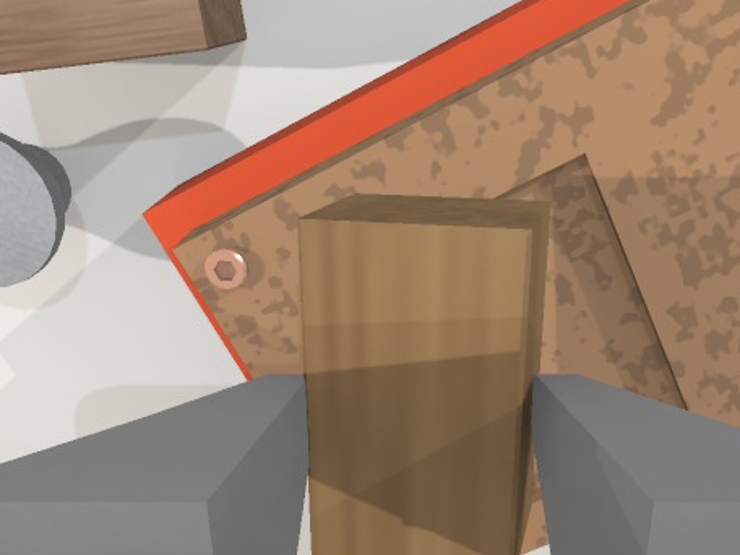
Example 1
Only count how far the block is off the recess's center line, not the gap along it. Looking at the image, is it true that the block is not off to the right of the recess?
Yes
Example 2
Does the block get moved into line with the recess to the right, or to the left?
right
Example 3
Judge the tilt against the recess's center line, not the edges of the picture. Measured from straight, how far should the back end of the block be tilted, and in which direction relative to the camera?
7°, away from the camera
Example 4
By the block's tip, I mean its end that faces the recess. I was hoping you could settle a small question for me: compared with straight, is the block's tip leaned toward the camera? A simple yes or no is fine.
No
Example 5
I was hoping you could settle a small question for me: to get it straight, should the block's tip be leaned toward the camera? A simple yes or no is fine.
Yes
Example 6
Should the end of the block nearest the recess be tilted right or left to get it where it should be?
left
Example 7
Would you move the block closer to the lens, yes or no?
No
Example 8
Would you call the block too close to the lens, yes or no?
Yes
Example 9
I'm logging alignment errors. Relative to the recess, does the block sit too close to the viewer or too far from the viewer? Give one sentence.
It sits too close to the viewer.
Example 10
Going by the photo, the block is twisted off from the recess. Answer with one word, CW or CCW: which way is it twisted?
CW
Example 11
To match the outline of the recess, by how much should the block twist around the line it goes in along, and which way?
Anticlockwise, 26°.
